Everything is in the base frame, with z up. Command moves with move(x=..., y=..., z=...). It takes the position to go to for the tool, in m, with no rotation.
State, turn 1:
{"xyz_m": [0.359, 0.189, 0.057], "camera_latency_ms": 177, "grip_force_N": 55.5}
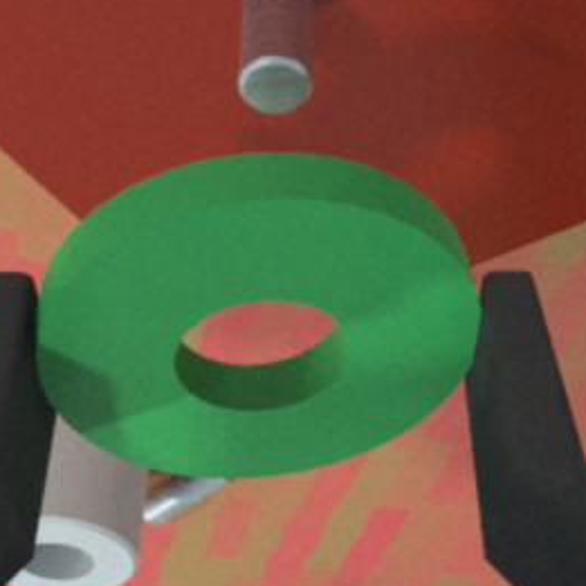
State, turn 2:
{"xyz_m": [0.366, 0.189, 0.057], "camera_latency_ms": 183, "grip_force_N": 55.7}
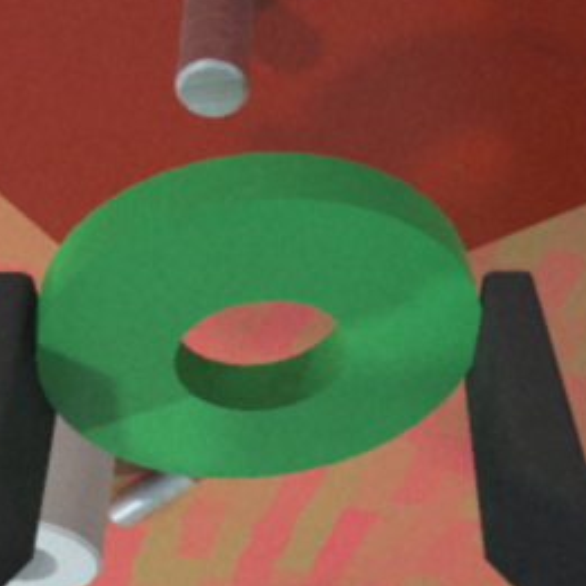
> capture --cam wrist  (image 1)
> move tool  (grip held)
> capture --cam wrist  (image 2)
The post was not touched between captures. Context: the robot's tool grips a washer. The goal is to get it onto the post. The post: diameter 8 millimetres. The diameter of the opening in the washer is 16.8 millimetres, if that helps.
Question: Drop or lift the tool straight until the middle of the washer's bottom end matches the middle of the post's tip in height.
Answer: move(x=0.366, y=0.189, z=0.030)

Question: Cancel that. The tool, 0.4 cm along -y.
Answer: move(x=0.366, y=0.185, z=0.057)
